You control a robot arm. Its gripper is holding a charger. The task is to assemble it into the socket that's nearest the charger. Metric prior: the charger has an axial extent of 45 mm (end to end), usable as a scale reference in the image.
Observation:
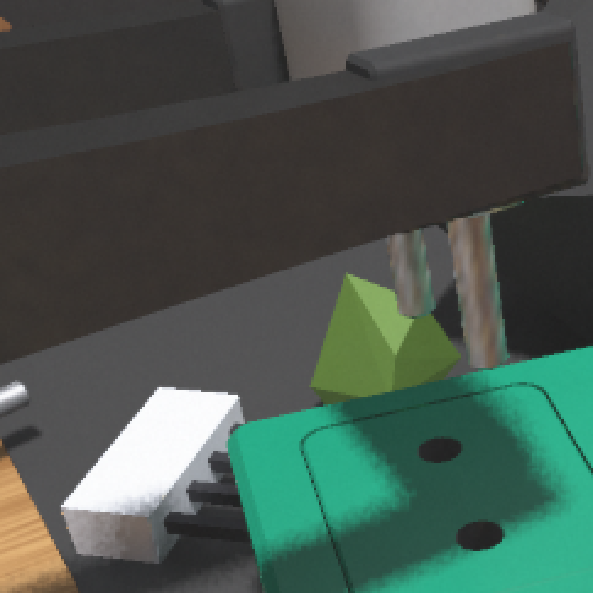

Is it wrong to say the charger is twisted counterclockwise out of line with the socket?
No

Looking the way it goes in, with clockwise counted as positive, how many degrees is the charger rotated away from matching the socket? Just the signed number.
-11

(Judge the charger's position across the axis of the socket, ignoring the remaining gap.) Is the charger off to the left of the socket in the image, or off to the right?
It's off to the right.

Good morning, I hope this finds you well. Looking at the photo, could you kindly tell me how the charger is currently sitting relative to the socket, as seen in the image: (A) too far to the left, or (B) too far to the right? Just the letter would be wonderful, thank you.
B

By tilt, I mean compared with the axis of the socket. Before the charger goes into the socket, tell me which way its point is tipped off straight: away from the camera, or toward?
Toward

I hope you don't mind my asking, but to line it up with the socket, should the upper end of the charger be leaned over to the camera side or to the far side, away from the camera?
Camera side
